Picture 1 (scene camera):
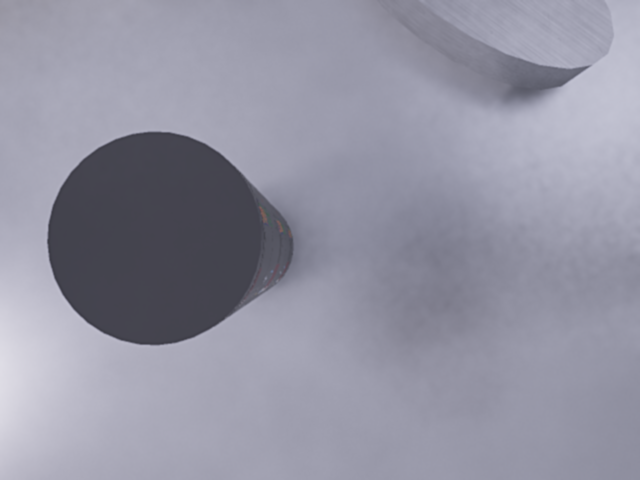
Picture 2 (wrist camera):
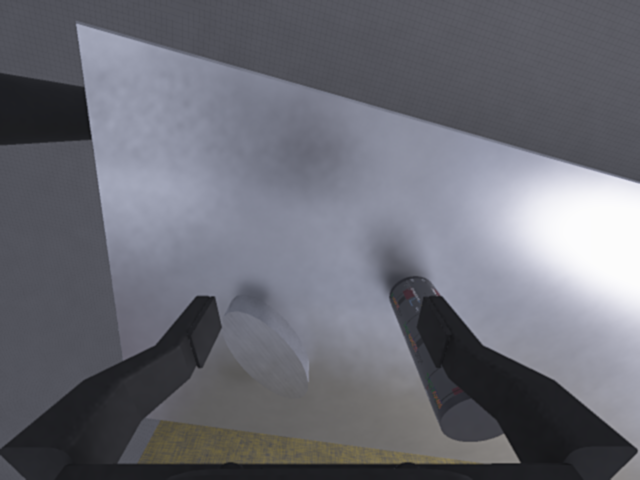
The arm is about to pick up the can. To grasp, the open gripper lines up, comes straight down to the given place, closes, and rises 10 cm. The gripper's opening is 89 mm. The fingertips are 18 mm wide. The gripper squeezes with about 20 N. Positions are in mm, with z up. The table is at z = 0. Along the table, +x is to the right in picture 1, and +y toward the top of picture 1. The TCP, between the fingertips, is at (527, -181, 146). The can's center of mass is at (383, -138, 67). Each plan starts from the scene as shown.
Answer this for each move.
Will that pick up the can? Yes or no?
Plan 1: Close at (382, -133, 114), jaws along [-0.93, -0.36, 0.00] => Yes
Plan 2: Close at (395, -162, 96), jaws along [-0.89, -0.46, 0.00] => No
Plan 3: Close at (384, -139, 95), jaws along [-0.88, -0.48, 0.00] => Yes
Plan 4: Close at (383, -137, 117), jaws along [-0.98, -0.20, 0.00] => Yes
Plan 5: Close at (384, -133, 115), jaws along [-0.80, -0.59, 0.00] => Yes
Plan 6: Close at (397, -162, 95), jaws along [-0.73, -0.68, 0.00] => No
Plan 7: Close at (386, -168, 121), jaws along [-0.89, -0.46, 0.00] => No
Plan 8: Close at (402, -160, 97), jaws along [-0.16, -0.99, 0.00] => No
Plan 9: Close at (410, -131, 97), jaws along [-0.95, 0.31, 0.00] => No
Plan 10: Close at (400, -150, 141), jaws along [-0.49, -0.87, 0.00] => No
